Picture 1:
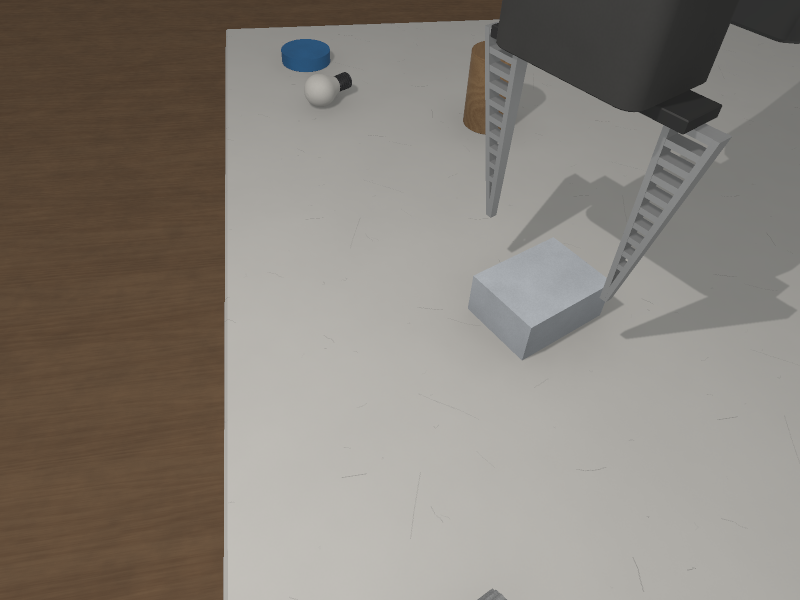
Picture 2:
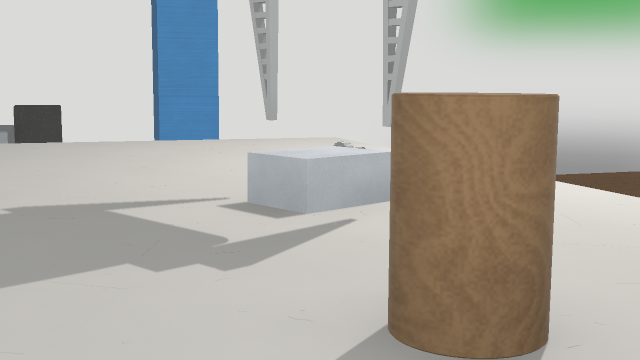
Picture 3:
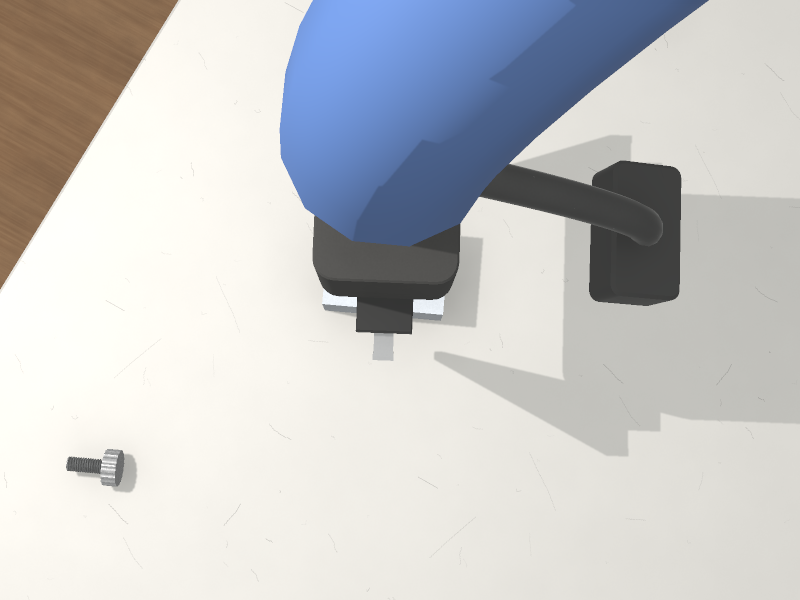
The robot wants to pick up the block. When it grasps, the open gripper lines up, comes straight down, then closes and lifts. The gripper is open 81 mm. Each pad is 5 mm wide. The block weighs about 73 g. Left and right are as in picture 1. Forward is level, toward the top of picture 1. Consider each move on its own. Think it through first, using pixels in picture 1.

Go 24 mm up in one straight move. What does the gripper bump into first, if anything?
Path of the gripper's tip: (544, 253) to (553, 219)
Height above the table: 43 mm to 67 mm
Nothing is in the way.
Answer: Nothing

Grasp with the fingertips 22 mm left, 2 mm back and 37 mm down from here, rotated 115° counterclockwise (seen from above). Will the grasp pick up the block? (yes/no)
Open fingertips: (469, 347) and (518, 261)
Their height above the table: 6 mm
Way in: clear.
The fingers overlap it by 21 mm from their tips.
They meet a corner or a slope.
That's too steep for friction to hold.
Answer: no

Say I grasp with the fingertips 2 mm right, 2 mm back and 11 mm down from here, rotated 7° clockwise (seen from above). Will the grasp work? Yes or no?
Open fingertips: (500, 231) and (594, 318)
Their height above the table: 31 mm
Way in: clear.
Between the pads: nothing. They close 4 mm short of it.
Answer: No

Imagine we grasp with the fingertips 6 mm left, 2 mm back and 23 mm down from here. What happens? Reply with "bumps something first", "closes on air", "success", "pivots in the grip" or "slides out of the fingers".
Open fingertips: (478, 248) and (580, 328)
Their height above the table: 19 mm
Way in: clear.
The fingers overlap it by 8 mm from their tips.
Width at the pads: 47 mm
Once gripped, the pads press on it head-on.
Weight: about 73 g
Center of mass: (538, 295), 5 mm horizontally from the middle of where it's gripped
The pads can hold that.
Answer: success

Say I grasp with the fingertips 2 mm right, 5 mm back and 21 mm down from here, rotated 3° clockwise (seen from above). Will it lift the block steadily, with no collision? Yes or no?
Open fingertips: (494, 247) and (594, 331)
Their height above the table: 22 mm
Way in: clear.
The fingers overlap it by 5 mm from their tips.
Width at the pads: 46 mm
Once gripped, the pads press on it head-on.
Weight: about 73 g
Center of mass: (538, 295), 1 mm horizontally from the middle of where it's gripped
The pads can hold that.
Answer: Yes
